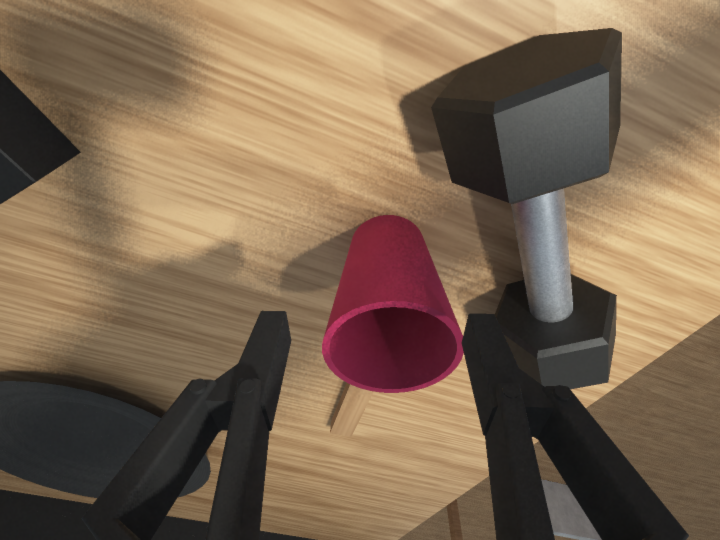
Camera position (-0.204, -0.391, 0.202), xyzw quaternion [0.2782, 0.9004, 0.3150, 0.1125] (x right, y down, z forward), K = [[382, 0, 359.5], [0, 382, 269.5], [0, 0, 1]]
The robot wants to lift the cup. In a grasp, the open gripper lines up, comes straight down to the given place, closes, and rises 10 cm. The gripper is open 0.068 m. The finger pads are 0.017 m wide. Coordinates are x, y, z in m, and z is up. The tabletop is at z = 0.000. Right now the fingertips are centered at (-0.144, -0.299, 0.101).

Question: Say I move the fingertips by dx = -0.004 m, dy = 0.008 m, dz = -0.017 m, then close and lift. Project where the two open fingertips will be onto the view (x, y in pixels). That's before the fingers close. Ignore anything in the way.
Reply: (315, 304) and (474, 307)

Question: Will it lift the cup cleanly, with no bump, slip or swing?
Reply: No.

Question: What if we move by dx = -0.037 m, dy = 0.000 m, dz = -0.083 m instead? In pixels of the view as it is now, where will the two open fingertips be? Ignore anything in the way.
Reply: (369, 181) and (501, 182)

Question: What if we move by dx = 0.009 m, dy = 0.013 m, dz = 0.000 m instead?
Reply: (294, 352) and (459, 355)

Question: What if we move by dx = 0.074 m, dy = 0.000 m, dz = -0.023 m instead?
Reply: (187, 346) and (320, 349)
